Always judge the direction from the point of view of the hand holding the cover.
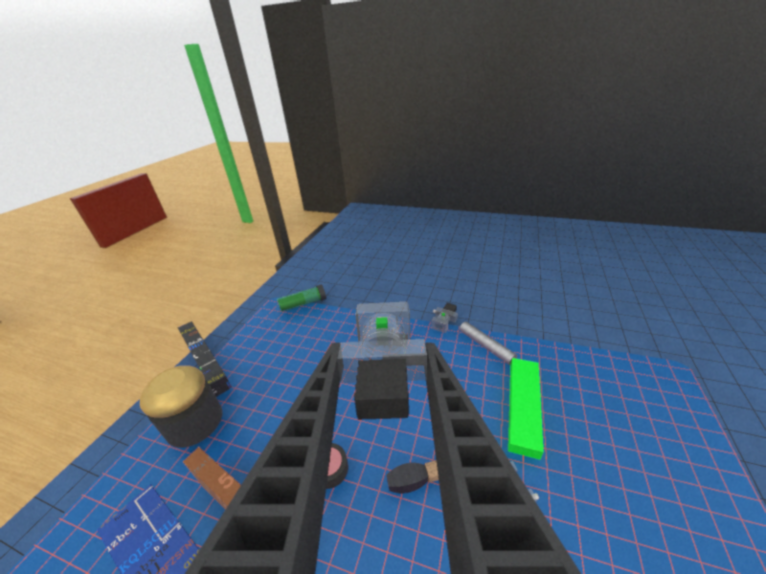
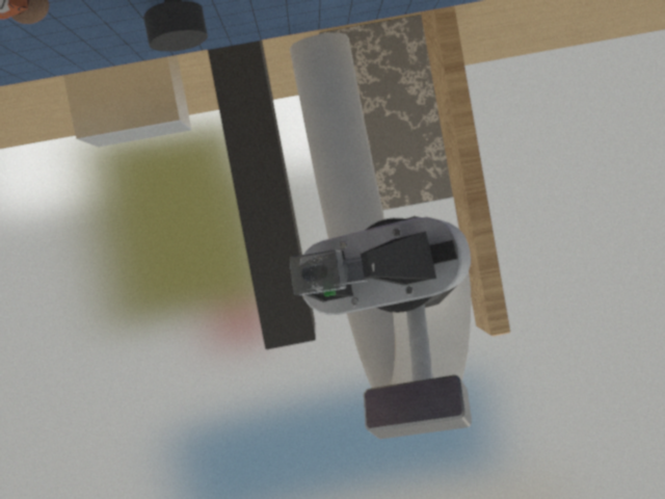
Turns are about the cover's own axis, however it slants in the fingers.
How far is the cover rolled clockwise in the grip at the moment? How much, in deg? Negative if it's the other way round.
-3

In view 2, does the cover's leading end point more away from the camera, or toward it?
Toward

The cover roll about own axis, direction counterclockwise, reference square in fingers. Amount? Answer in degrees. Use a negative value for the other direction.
3
